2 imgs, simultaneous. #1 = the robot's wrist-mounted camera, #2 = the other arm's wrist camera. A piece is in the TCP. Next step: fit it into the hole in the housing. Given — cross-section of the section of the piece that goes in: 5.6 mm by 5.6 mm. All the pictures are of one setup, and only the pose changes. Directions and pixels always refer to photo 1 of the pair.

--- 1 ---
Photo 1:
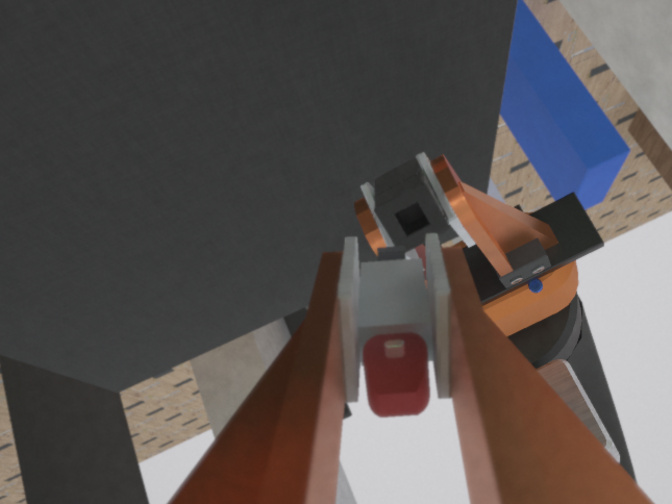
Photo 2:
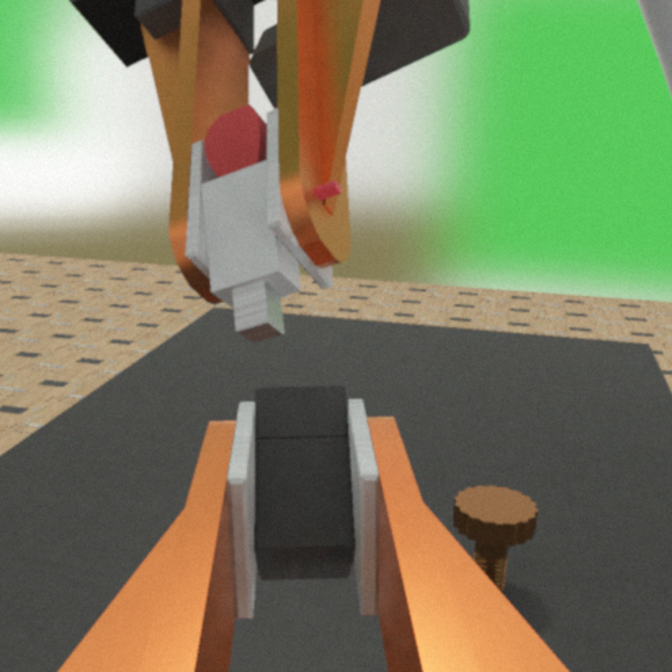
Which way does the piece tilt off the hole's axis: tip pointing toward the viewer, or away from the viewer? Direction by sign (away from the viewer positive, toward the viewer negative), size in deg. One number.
-10
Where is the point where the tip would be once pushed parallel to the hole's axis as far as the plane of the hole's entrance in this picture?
(391, 236)
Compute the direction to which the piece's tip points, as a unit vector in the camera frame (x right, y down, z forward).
[-0.02, -0.48, 0.88]

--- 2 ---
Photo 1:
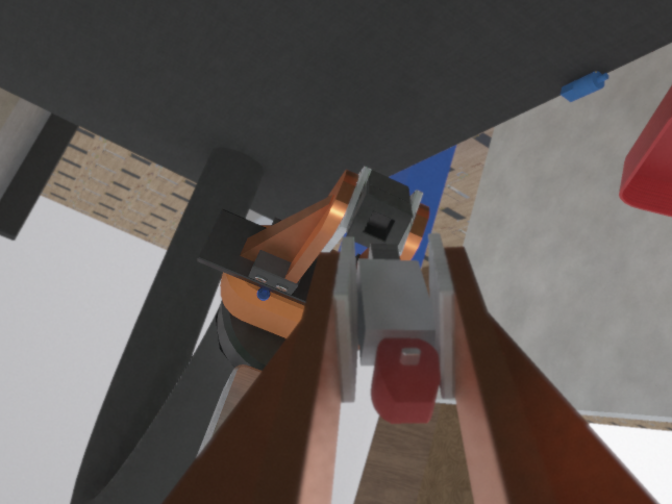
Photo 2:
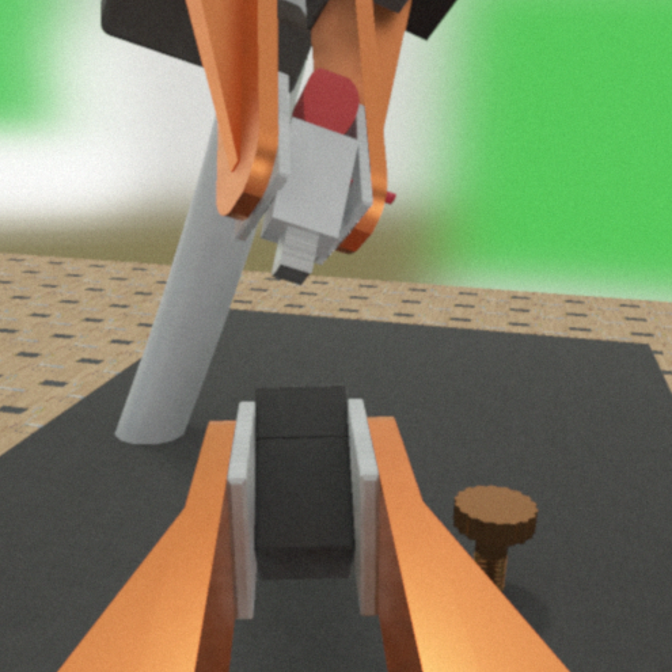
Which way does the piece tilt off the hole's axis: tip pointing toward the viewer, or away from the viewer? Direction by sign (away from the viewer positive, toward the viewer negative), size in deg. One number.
-14
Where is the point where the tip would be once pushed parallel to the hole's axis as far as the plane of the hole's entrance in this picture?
(381, 211)
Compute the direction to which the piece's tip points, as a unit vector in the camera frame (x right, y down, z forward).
[-0.12, -0.54, 0.83]

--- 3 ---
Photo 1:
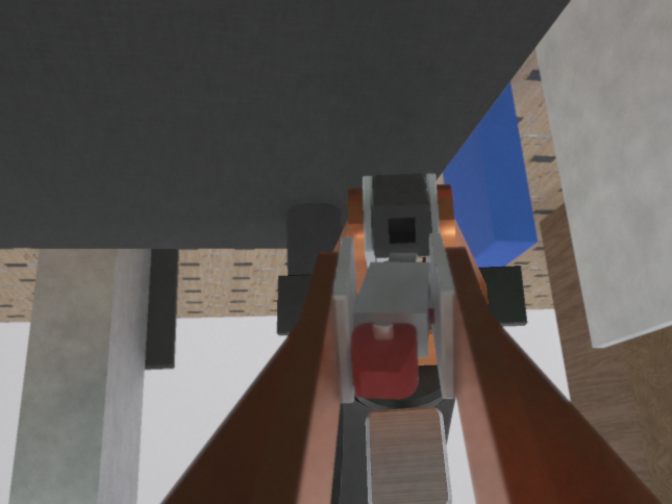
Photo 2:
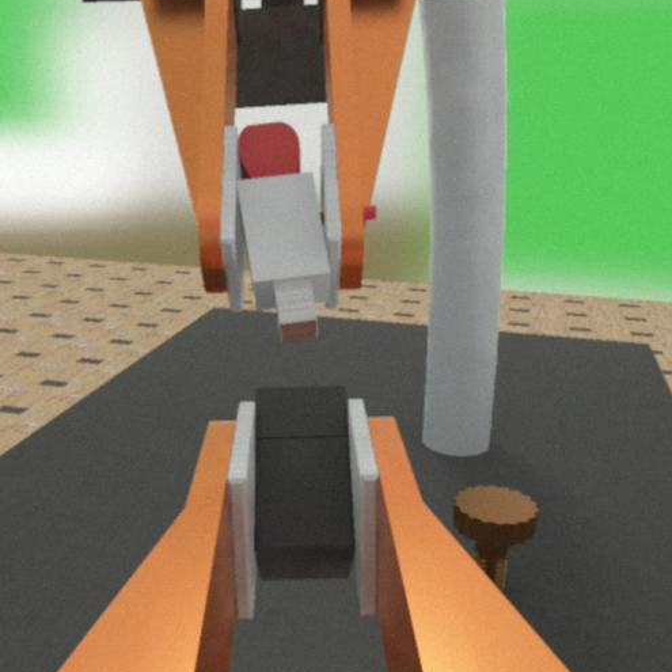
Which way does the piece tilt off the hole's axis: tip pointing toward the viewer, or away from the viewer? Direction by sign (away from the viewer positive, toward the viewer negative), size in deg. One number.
-2
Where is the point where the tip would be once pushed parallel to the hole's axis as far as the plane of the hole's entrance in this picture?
(402, 244)
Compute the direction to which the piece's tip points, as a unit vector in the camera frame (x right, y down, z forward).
[0.11, -0.36, 0.93]

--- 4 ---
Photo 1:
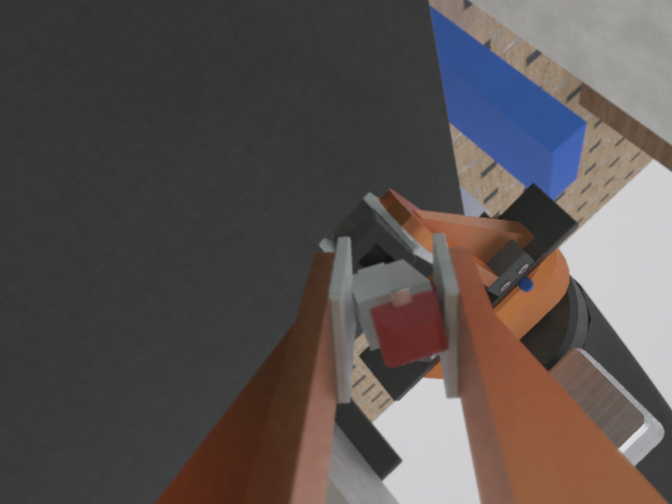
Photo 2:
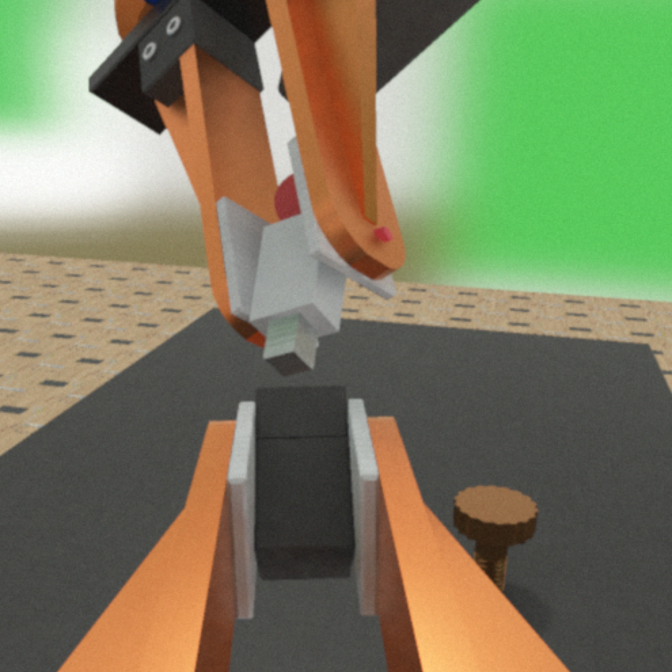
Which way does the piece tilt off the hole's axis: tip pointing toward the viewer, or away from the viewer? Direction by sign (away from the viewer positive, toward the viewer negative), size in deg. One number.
6
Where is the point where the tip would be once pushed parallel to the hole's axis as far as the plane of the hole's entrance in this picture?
(370, 267)
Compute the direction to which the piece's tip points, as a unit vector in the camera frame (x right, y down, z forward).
[-0.18, -0.12, 0.97]

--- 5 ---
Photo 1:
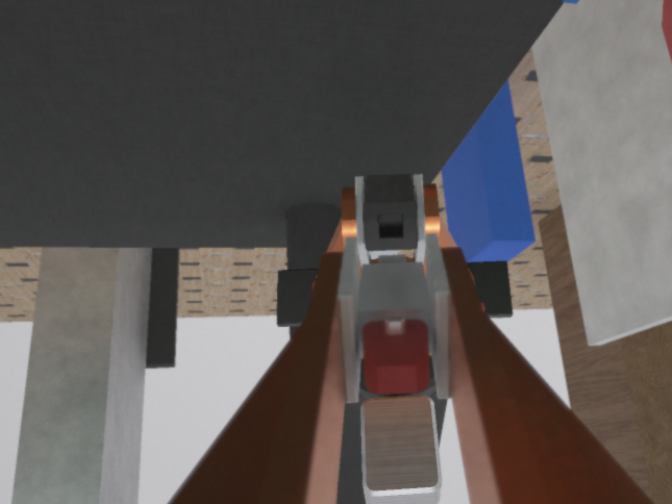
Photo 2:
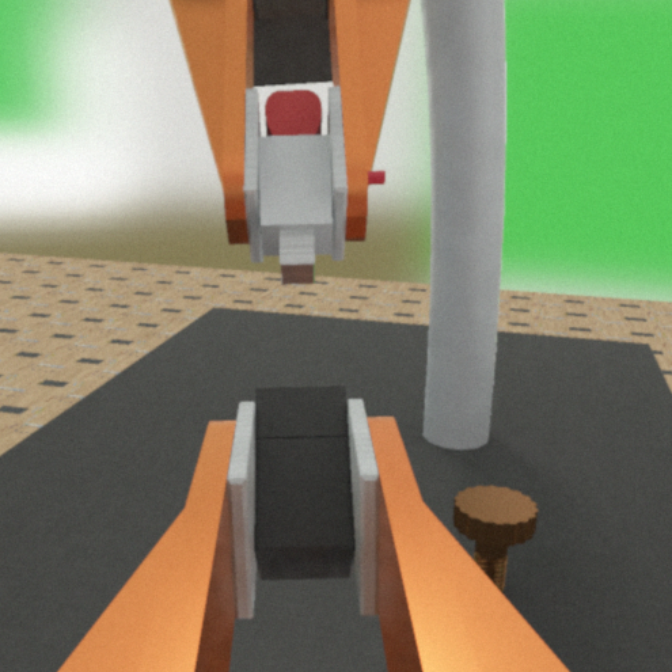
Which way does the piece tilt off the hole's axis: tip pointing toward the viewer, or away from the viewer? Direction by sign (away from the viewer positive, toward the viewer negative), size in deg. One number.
0
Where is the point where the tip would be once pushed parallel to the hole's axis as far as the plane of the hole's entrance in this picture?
(390, 226)
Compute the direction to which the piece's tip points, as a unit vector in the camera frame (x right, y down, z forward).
[-0.01, -0.33, 0.94]
